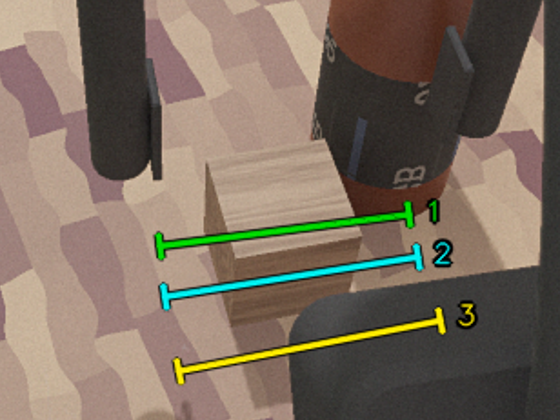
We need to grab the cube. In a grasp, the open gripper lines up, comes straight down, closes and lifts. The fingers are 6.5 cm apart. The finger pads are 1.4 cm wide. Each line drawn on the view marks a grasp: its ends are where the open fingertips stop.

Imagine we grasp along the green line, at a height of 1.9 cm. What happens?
It's held firmly, and lifts cleanly.
